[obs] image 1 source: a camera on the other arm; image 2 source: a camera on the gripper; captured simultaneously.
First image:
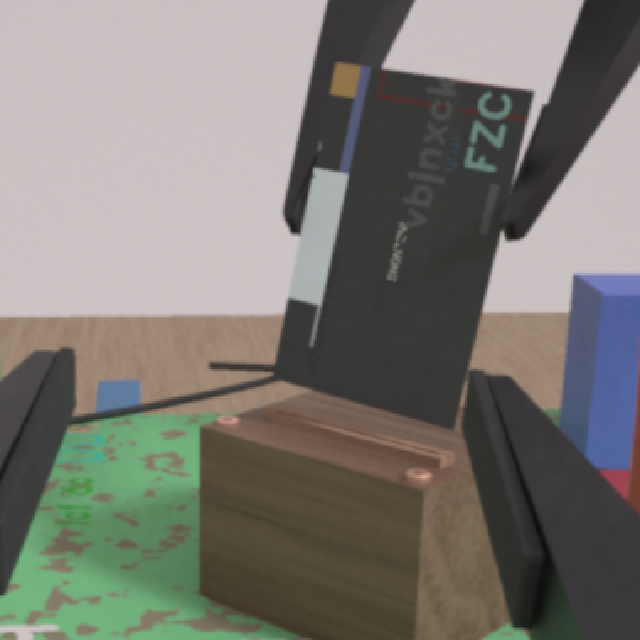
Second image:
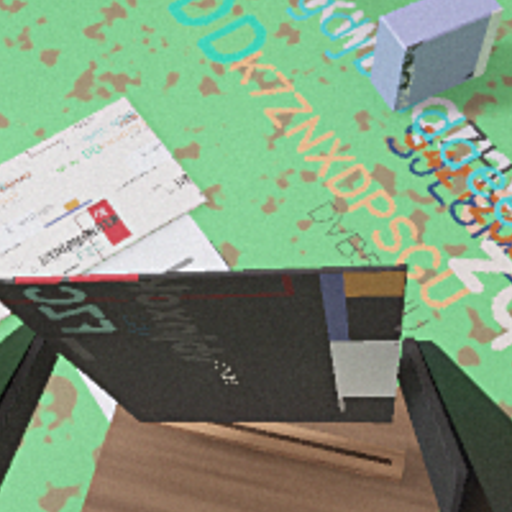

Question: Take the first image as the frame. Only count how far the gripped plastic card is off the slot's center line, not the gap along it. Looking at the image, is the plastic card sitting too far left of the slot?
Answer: No

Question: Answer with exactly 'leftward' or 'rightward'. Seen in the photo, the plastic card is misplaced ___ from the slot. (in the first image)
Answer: rightward

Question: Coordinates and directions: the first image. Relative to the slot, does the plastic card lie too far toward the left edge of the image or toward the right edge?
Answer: It lies too far toward the right edge.

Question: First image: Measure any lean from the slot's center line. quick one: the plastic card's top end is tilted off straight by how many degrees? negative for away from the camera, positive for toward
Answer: -6°

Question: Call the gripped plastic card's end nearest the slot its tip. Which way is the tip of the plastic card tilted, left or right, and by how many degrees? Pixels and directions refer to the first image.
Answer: Left, 10 degrees

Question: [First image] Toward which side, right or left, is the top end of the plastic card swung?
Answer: right

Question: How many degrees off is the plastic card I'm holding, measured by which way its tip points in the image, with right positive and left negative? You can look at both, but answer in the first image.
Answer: -10°
